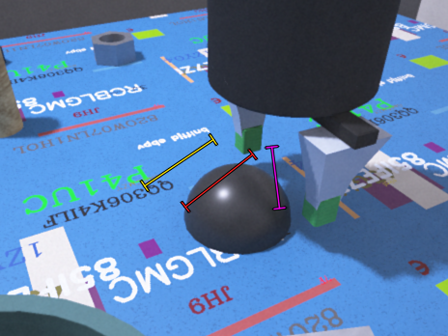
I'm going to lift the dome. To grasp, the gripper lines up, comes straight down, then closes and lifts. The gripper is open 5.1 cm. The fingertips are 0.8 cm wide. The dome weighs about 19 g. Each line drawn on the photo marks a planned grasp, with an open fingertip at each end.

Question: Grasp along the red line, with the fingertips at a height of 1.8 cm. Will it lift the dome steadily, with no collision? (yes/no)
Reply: no
